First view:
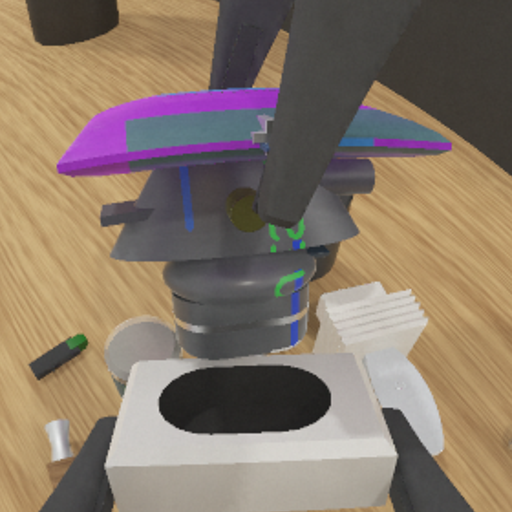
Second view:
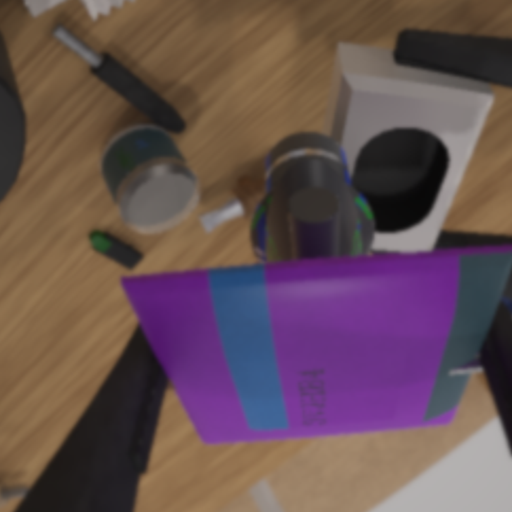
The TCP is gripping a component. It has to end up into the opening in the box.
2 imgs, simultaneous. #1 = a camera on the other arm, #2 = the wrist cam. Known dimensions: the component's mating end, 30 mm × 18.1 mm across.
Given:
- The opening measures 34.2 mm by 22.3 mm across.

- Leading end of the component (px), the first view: (242, 335)
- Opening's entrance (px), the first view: (244, 396)
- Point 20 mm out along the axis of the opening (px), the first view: (241, 304)
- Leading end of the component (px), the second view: (307, 180)
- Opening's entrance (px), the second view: (396, 184)
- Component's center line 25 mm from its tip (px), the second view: (315, 264)
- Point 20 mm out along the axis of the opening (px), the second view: (408, 247)
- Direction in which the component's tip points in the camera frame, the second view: [-0.06, -0.83, 0.56]
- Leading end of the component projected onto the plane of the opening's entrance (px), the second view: (306, 176)
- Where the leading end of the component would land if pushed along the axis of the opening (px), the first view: (242, 341)
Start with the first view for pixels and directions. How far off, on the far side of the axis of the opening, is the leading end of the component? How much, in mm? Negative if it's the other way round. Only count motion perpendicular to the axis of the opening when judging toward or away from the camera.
21.4
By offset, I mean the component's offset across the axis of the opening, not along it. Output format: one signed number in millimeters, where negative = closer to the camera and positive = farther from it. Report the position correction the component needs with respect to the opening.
-21.4
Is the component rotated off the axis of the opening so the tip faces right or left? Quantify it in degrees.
0 degrees
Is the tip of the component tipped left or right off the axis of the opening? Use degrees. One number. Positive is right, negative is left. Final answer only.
0
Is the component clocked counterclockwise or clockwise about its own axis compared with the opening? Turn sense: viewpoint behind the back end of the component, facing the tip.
Counterclockwise
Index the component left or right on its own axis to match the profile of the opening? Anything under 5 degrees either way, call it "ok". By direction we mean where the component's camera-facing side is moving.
Left
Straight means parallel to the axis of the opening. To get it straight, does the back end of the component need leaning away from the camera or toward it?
Away from the camera
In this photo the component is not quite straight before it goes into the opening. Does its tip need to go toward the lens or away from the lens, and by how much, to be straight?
Toward the lens, 3°
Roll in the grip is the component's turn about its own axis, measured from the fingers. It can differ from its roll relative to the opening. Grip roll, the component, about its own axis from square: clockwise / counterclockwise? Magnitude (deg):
0 degrees
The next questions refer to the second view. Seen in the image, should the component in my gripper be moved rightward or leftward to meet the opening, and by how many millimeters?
Rightward, 20.6 mm
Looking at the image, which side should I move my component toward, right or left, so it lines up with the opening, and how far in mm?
Right, 20.6 mm
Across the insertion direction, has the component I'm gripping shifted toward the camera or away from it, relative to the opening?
It has shifted toward the camera.
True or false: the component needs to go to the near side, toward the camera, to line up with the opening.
False
